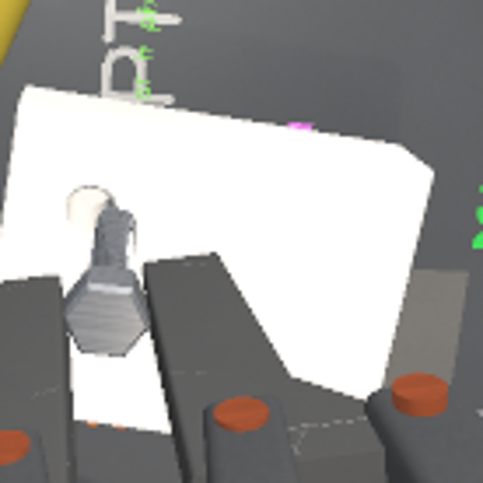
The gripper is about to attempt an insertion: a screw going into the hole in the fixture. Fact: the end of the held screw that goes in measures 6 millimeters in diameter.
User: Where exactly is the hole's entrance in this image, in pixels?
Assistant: [90, 212]
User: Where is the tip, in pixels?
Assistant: [116, 223]
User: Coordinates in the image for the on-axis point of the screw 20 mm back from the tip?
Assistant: [109, 283]
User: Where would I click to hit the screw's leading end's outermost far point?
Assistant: [116, 242]
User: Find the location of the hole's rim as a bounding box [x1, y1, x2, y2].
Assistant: [65, 189, 114, 236]
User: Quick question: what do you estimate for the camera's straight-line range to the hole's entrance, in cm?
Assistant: 16.4 cm
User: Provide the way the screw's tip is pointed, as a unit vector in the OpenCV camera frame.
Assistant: [0.05, -0.35, 0.94]
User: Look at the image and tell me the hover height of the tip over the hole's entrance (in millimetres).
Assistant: 11.0
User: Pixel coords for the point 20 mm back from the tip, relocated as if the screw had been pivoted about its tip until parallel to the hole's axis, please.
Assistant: [119, 268]
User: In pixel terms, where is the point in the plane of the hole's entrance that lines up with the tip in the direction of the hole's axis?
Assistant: [115, 203]
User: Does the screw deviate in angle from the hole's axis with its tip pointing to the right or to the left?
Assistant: Right
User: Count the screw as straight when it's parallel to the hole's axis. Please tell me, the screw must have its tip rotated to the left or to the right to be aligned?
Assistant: To the left.
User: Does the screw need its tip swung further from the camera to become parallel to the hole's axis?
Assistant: Yes
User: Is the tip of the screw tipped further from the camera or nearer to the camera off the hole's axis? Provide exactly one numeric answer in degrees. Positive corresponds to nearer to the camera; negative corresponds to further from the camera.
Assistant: 6
